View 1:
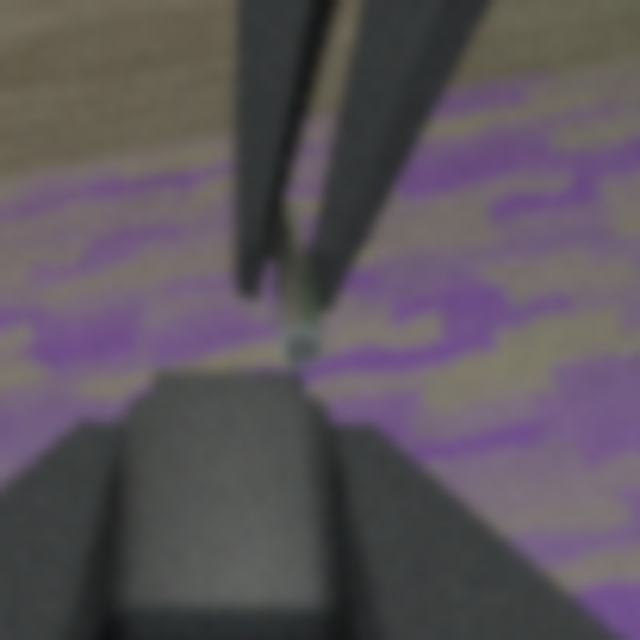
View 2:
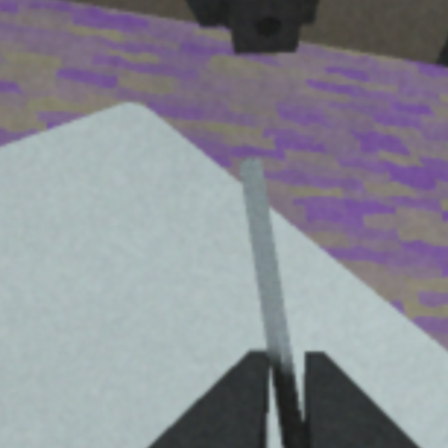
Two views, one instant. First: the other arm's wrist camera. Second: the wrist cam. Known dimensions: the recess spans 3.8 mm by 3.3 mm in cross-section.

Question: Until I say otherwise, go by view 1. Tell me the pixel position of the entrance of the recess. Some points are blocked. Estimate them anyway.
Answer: (227, 441)
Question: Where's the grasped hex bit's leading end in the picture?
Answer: (302, 348)
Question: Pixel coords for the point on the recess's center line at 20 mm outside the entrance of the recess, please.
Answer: (228, 316)
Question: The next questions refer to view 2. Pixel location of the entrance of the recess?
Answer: (268, 26)
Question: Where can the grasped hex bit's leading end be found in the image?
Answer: (250, 163)
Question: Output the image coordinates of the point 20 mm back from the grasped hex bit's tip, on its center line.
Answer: (272, 306)
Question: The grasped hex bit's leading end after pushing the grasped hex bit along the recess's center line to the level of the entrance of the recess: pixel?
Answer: (228, 43)
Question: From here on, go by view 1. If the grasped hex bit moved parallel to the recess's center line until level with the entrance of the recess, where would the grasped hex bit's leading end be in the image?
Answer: (312, 479)
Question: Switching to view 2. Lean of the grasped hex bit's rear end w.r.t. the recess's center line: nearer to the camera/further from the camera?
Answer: further
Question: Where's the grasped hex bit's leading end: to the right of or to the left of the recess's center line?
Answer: left
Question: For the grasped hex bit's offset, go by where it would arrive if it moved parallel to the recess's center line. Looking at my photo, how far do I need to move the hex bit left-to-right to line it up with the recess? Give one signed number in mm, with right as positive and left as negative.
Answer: +6 mm
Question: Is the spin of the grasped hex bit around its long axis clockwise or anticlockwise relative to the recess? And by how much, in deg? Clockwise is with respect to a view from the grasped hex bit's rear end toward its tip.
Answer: Can't tell exactly from this view: probably between 1.0 degrees clockwise and 29.0 degrees anticlockwise. A closer look or another angle would help.
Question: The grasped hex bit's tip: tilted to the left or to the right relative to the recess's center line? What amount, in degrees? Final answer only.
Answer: 1.6 degrees right
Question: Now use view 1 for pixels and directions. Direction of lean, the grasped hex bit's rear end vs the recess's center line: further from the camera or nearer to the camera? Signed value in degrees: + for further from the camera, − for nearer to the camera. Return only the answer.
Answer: 7.7
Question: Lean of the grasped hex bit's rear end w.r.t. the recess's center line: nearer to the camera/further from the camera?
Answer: further
